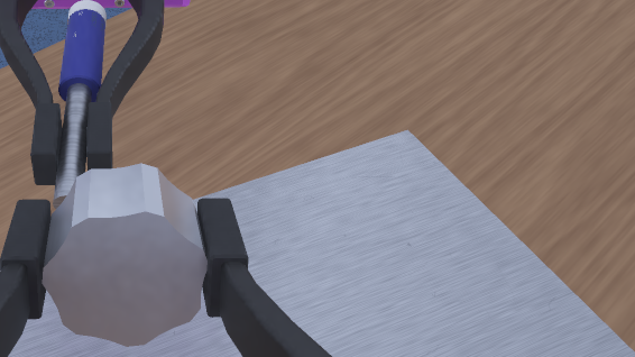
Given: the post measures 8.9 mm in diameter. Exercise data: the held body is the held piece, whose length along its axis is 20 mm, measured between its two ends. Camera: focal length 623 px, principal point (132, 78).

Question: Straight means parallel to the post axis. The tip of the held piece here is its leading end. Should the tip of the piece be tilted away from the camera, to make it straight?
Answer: No

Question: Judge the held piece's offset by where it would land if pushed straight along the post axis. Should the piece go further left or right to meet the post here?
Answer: left

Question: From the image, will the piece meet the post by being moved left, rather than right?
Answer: Yes

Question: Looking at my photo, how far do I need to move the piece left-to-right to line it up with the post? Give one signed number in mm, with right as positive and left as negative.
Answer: -15.6 mm

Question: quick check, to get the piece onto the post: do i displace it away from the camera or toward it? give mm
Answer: away from the camera, 27.6 mm

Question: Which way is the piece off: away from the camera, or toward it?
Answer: toward

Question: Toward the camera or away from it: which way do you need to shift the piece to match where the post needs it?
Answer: Away
